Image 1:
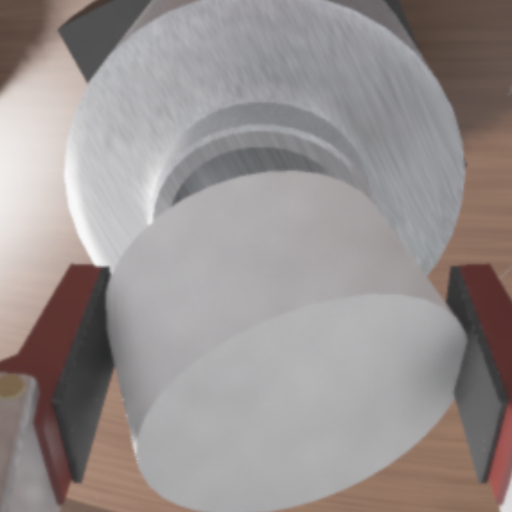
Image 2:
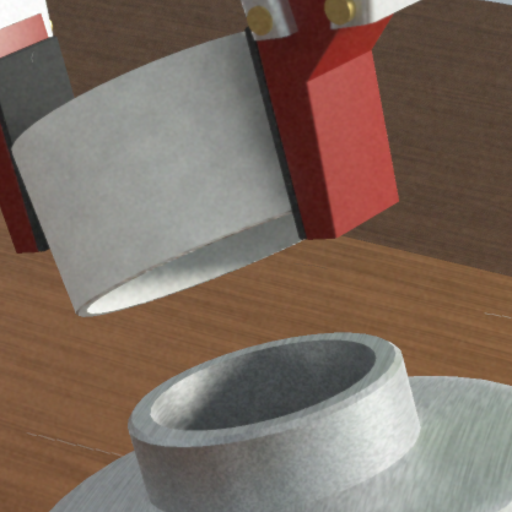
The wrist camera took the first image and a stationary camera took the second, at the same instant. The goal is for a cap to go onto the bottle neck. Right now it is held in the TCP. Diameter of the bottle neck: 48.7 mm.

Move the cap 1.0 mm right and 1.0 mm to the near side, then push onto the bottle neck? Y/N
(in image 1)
No. That move goes the wrong way. Tilt the cap's rear end 19 deg left and 9 deg to the near side, pivoting on its leading end. Move the cap 1.0 mm right and 1.0 mm to the far side. Then guide it straight on.
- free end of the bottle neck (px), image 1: (262, 233)
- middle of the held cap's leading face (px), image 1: (253, 294)
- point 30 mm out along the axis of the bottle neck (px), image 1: (258, 319)
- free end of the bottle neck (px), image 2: (262, 383)
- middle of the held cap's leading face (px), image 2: (227, 256)
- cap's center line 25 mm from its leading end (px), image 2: (172, 120)
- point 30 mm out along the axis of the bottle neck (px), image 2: (217, 219)
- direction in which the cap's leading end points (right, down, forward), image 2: [0.37, 0.92, -0.10]
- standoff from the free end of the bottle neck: 23.8 mm
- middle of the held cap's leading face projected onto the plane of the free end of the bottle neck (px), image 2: (262, 386)
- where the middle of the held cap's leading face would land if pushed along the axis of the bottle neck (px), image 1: (257, 228)
